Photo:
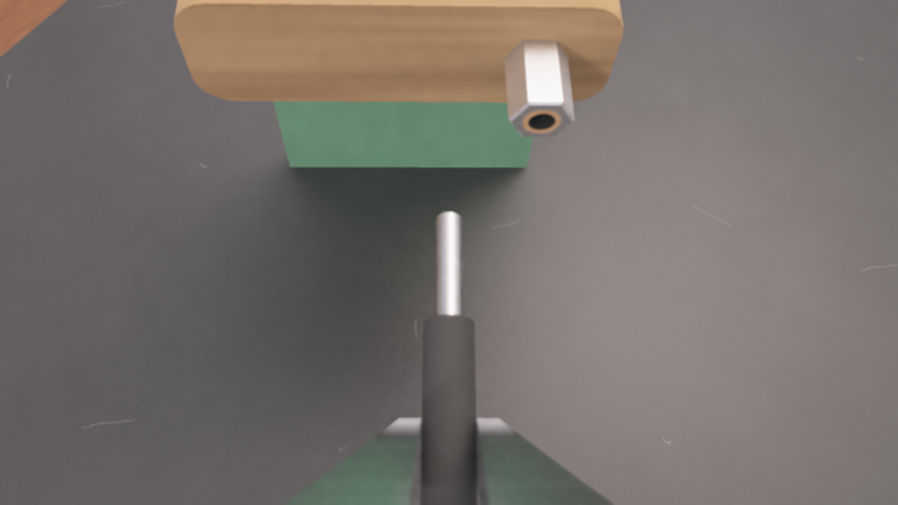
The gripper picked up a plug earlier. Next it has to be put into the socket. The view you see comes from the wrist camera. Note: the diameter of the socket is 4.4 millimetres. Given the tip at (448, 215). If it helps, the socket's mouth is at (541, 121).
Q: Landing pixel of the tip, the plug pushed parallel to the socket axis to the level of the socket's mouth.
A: (447, 136)
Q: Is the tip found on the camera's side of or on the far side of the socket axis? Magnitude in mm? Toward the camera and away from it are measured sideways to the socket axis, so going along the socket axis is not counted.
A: 2 mm to the far side
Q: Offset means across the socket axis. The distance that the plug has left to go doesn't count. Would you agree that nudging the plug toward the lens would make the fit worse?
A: No
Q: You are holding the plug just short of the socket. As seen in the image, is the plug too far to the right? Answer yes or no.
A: No
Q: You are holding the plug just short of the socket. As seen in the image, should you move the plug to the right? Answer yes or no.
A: Yes
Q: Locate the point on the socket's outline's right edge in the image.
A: (555, 120)
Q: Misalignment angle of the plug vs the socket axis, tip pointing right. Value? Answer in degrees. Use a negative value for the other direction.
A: +1
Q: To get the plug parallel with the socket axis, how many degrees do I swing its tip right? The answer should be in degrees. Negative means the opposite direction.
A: -1
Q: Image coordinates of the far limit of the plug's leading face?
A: (449, 220)
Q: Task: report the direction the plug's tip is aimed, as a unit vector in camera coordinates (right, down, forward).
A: [0.00, -0.89, 0.46]
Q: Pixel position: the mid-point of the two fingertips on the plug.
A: (448, 438)
